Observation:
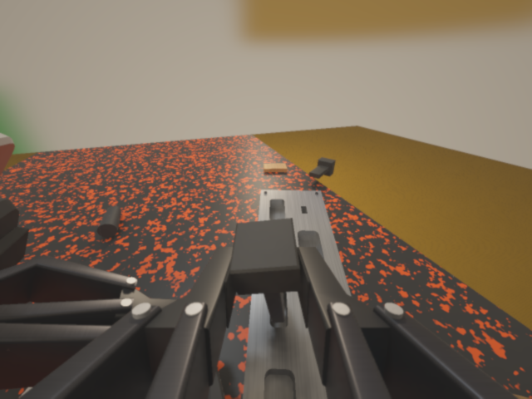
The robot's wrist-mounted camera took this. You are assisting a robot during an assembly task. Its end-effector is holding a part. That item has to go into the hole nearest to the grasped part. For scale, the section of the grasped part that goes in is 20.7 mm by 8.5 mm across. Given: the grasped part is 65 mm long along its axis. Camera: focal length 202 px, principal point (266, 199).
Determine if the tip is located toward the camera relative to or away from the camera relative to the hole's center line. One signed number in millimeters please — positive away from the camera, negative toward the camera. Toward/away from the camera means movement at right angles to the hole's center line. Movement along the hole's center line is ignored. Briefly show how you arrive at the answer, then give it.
Tip at (277, 305), hole at (278, 307)
Gap along the axis ≈ 2.5 mm
Pushed straight in, it lands at (277, 306)
Its miss has a component of 0.4 px away from the camera
Scale that way ≈ 1.58 px/mm
Offset = 0.4 / 1.58 = 0.3 mm
Answer: 0.3
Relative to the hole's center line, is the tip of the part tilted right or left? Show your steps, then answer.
Tip at (277, 305)
50 mm back along its center line: (267, 260)
If it were straight, that would be at (281, 260)
The difference has a component of 13.3 px left
At about 2.01 px/mm, that's 13.3 / 2.01 = 6.6 mm
Its back end leans asin(6.6 / 50) = 8° that way, so its tip points right
Answer: right
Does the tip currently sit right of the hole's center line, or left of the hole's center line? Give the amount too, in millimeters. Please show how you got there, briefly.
Tip at (277, 305), hole at (278, 307)
Gap along the axis ≈ 2.5 mm
Pushed straight in, it lands at (277, 306)
Its miss has a component of 1.4 px left
Scale that way ≈ 1.52 px/mm
Offset = 1.4 / 1.52 = 0.9 mm
Answer: 0.9 mm left
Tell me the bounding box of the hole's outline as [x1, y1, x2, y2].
[269, 289, 288, 327]
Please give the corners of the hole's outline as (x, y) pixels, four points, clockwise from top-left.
(270, 289), (286, 290), (288, 327), (269, 327)
